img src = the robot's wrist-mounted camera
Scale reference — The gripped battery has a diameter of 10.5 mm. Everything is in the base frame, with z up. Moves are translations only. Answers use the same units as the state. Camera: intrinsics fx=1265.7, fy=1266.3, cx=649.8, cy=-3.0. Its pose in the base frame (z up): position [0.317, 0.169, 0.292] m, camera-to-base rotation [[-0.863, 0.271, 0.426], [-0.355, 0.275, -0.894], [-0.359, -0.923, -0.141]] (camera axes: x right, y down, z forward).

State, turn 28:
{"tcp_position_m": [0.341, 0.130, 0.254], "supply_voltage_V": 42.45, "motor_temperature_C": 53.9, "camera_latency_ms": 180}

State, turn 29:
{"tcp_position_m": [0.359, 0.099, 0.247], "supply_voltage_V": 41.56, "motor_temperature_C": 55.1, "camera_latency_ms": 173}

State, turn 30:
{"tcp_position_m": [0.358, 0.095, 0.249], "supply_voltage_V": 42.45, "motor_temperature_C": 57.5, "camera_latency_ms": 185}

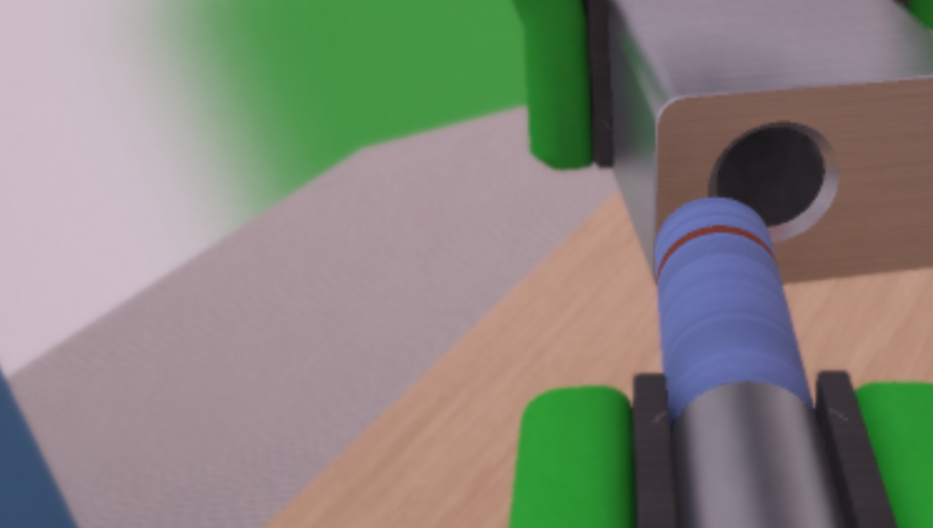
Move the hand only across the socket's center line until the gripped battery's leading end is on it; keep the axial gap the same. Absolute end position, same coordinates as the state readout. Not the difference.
[0.351, 0.088, 0.240]
